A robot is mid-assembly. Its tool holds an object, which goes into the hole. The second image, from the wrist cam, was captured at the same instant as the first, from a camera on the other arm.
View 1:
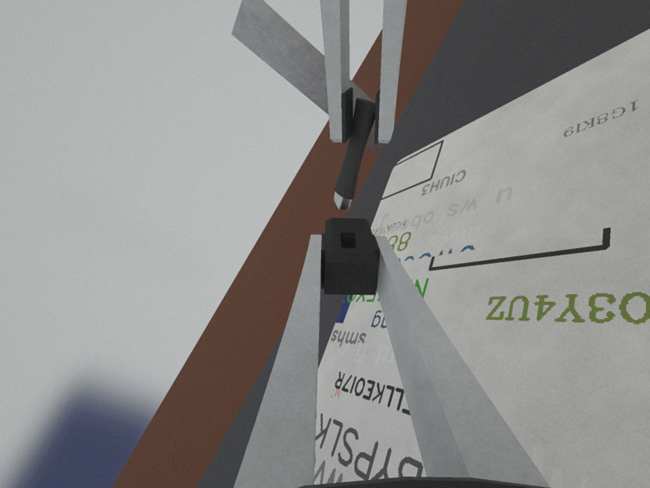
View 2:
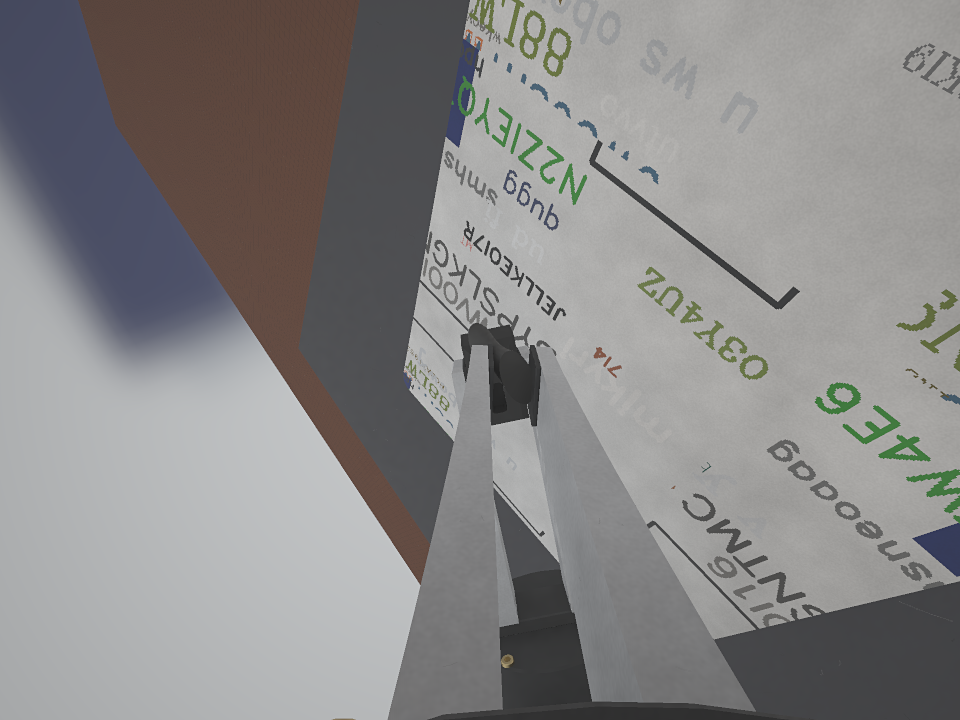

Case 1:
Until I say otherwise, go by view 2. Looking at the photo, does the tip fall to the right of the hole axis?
No

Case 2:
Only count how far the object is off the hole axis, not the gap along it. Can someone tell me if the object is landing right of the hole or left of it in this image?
It's landing left of it.

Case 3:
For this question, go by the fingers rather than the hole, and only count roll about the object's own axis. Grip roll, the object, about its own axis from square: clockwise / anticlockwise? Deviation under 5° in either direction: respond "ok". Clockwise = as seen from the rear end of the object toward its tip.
Anticlockwise

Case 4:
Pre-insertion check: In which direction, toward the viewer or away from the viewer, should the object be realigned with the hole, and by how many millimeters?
Away from the viewer, 23 mm

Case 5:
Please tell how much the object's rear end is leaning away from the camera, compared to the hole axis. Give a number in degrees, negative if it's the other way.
-3

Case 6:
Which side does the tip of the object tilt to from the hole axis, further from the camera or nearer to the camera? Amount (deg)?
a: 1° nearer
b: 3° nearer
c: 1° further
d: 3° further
d

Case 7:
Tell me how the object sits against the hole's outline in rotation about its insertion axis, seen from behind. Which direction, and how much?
Counterclockwise, 11 degrees

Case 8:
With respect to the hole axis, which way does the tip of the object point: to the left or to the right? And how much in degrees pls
12° left

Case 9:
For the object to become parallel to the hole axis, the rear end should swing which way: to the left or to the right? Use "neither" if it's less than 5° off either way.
Left

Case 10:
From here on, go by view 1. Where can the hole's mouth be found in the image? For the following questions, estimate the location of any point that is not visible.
(348, 240)

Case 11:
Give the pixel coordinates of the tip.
(340, 205)

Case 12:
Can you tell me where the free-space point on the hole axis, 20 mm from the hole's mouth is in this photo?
(351, 188)

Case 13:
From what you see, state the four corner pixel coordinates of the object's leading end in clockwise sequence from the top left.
(333, 200), (342, 201), (347, 210), (338, 209)

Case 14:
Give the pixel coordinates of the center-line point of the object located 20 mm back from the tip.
(353, 158)

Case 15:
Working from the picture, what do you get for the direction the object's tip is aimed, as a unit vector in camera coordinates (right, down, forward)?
[-0.22, 0.86, 0.46]

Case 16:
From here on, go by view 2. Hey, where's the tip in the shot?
(478, 340)

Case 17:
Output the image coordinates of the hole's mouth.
(497, 398)

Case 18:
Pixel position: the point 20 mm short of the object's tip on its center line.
(494, 356)

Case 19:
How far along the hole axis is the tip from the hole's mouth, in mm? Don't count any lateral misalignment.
3 mm

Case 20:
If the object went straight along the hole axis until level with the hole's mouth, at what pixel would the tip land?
(477, 337)

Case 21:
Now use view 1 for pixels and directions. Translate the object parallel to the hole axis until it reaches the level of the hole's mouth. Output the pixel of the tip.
(340, 212)
